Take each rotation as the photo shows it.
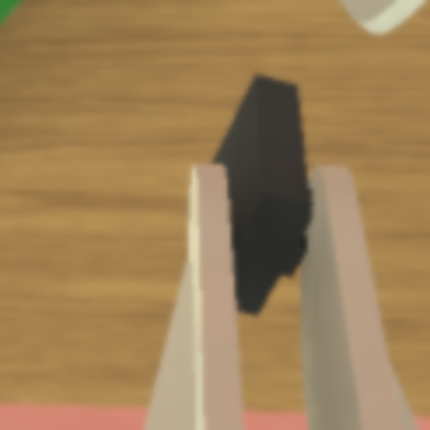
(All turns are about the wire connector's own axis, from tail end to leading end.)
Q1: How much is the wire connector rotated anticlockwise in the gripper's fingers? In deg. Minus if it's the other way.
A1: -18
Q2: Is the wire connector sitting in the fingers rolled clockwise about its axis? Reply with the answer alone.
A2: yes
